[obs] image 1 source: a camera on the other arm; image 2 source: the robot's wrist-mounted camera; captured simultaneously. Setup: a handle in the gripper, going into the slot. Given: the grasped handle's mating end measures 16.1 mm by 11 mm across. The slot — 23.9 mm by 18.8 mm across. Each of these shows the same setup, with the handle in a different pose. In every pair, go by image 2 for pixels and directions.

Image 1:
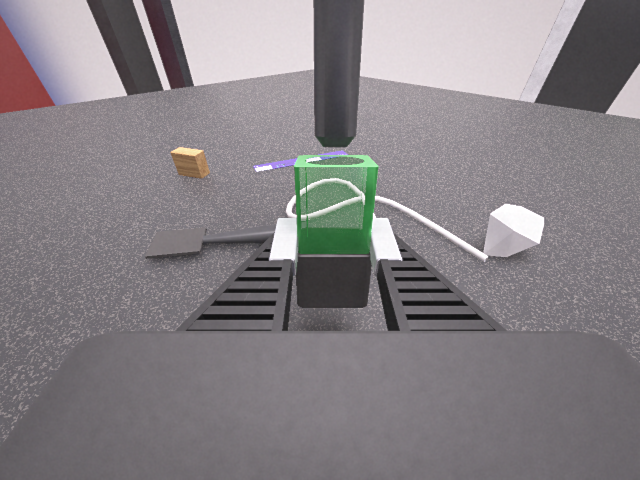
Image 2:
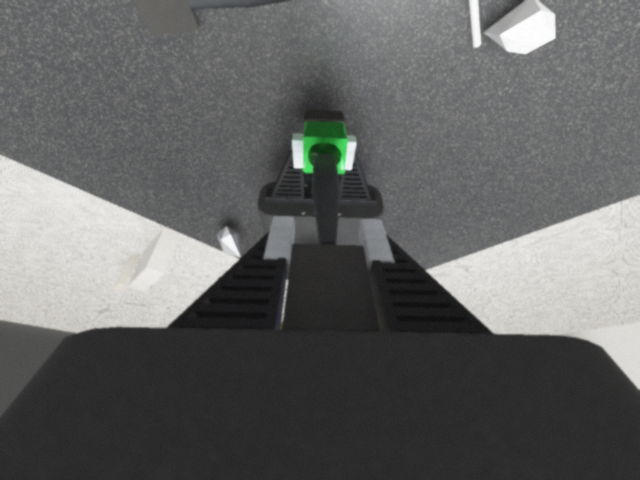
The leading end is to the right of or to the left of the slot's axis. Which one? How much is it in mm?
0 mm
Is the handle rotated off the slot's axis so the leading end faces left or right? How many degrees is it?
0.0°
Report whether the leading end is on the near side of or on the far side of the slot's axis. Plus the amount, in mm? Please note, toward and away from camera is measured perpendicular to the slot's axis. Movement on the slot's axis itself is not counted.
0 mm

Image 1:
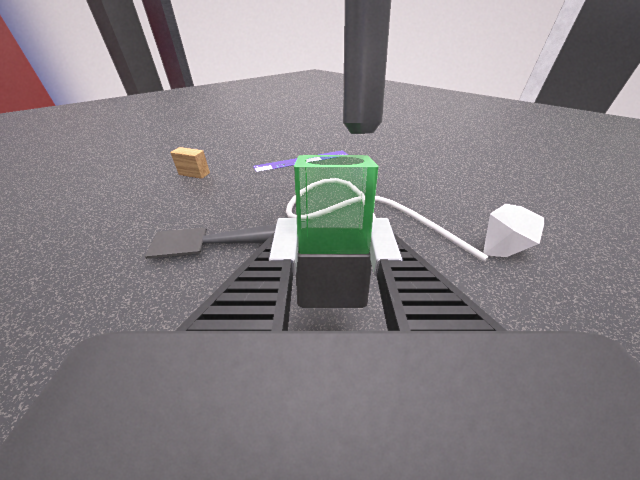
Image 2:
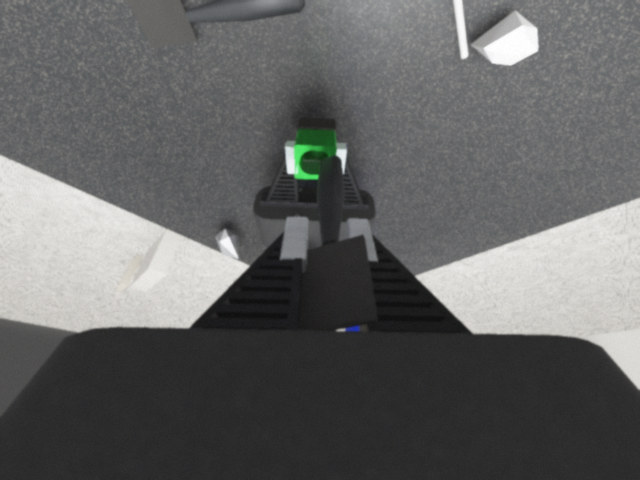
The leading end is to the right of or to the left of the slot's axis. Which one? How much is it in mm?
Right, 11 mm
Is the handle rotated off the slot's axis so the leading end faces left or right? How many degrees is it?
Right, 1.4°
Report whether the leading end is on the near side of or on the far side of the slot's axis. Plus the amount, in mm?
Near side, 5 mm

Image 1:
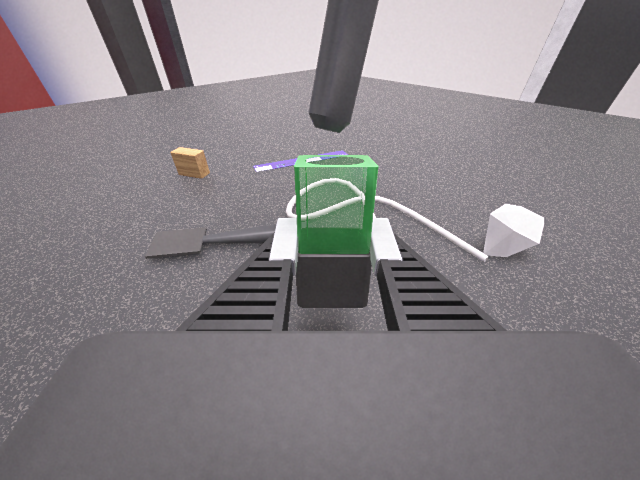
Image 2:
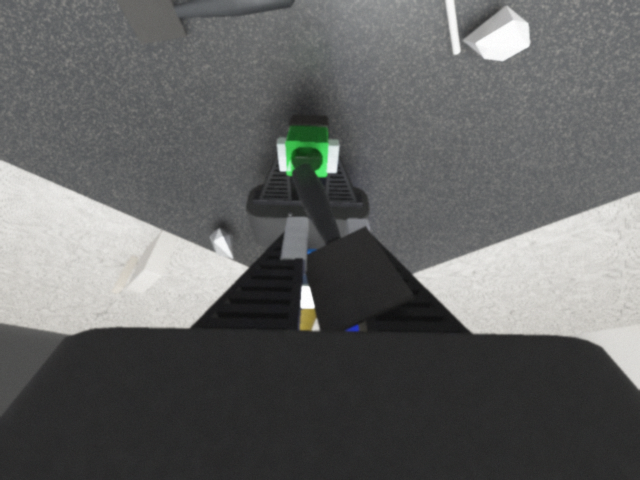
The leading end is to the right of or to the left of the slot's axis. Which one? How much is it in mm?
Left, 3 mm
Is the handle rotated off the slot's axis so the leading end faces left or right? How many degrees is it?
Left, 11.2°
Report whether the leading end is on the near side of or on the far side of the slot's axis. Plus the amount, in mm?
Far side, 4 mm
